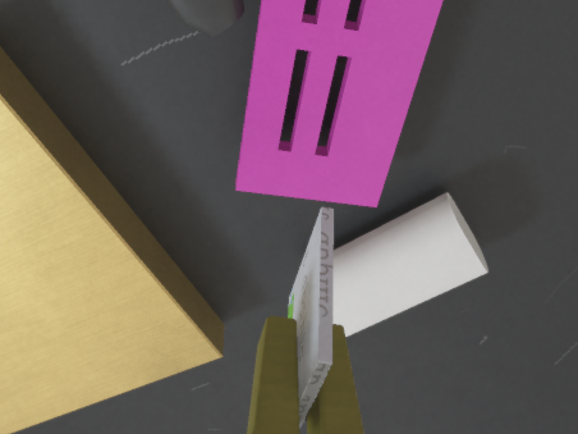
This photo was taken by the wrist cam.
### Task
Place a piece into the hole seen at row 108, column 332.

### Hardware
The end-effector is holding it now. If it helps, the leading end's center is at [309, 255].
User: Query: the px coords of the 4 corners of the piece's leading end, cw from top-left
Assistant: [321, 205], [333, 208], [299, 299], [289, 297]
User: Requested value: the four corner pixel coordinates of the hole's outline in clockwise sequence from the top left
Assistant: [337, 55], [352, 57], [327, 156], [314, 154]
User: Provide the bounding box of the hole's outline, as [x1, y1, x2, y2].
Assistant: [314, 55, 352, 156]
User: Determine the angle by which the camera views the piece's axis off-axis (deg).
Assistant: 45.6°
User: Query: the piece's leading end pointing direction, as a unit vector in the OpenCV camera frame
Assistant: [0.05, -0.79, 0.61]
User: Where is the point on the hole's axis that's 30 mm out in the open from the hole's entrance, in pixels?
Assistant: [344, 184]
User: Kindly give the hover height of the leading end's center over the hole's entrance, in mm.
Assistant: 52.5 mm
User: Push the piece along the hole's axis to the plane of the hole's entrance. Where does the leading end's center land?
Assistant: [296, 107]
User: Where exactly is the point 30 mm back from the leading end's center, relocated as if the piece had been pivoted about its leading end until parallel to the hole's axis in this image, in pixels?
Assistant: [321, 385]
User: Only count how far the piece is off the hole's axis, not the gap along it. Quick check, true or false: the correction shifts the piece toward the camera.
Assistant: False
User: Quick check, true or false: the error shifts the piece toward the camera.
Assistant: True
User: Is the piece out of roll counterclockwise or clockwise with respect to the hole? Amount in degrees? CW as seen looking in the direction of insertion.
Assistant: clockwise, 3.2°
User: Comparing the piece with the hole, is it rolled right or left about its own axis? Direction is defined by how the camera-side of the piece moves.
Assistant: right
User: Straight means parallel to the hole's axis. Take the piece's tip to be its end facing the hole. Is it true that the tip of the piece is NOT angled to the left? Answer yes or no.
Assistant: yes
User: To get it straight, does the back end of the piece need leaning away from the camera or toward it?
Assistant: Toward the camera
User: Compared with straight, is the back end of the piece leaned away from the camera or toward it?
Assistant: Away from the camera
